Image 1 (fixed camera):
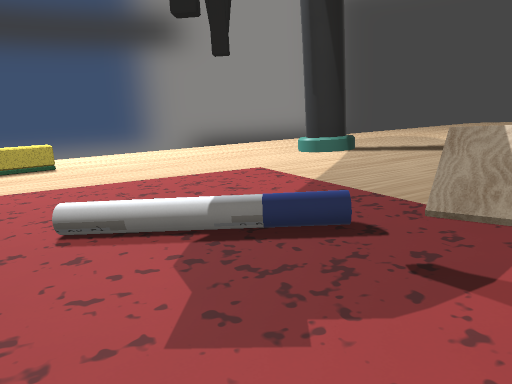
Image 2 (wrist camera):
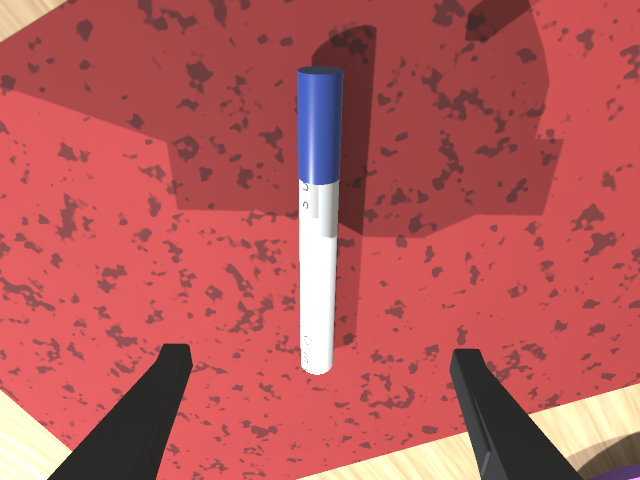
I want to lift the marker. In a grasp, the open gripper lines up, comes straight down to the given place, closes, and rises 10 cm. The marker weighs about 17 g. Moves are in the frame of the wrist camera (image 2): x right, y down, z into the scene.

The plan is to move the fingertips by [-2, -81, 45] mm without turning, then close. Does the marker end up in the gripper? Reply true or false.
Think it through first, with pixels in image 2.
Open fingertips: [219, 104] and [409, 107]
Their height above the table: 6 mm
Way in: clear.
The fingers overlap it by 10 mm from their tips.
Width at the pads: 15 mm
Once gripped, the pads press on it head-on.
Weight: about 17 g
Center of mass: [318, 241], 57 mm horizontally from the middle of where it's gripped
The pads can hold that.
Answer: true

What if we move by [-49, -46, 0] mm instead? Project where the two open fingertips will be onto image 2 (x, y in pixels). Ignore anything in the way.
[12, 186] and [270, 190]

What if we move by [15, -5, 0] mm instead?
[245, 335] and [504, 340]

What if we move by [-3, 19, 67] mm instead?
[229, 360] and [398, 363]

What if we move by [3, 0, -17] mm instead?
[185, 372] and [485, 378]

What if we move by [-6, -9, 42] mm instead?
[207, 300] and [400, 303]
